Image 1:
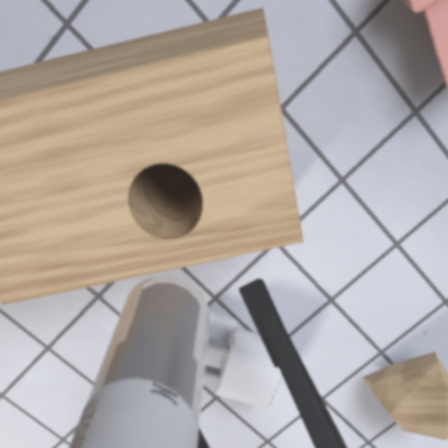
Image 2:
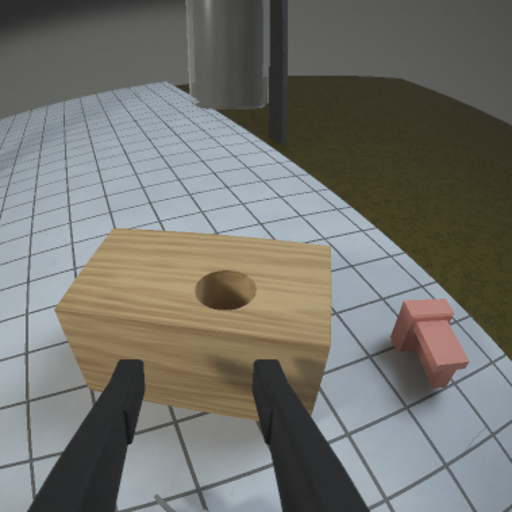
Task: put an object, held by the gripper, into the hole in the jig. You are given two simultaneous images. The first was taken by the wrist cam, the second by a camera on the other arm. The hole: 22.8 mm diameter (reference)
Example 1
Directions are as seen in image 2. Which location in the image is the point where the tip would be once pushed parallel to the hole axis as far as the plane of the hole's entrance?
(234, 298)

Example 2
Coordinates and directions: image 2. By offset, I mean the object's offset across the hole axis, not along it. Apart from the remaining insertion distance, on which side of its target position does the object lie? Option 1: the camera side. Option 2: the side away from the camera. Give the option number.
1

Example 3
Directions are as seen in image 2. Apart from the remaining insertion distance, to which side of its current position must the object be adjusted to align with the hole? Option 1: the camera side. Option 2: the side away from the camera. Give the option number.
2

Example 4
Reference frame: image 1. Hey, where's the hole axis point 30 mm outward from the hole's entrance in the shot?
(157, 239)

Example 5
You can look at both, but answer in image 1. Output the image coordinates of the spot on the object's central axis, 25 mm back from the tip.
(157, 358)

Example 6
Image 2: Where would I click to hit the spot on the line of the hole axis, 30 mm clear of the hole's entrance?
(222, 218)

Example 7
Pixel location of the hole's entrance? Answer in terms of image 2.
(225, 289)

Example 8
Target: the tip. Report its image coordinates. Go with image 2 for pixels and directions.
(229, 104)

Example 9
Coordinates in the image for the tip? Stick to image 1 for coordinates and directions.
(167, 316)

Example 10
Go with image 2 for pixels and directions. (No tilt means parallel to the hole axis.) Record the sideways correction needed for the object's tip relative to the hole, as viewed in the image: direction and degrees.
Right, 2°

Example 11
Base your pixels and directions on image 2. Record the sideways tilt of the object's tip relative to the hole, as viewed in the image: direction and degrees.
Left, 2°

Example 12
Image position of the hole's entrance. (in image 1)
(165, 202)

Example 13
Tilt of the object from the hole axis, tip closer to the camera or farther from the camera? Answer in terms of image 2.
Closer

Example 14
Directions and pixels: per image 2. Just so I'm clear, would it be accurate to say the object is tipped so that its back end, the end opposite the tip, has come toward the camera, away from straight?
No

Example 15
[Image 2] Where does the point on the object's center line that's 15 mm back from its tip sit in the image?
(228, 49)

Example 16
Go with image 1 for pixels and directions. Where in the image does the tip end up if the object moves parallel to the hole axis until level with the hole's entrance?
(183, 214)
